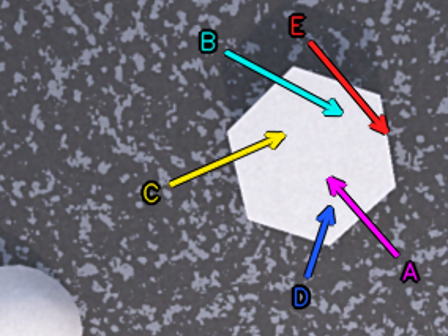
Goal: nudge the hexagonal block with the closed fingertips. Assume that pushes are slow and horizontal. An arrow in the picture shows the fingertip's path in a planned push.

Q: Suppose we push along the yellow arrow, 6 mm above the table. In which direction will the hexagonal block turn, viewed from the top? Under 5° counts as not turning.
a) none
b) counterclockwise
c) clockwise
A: c
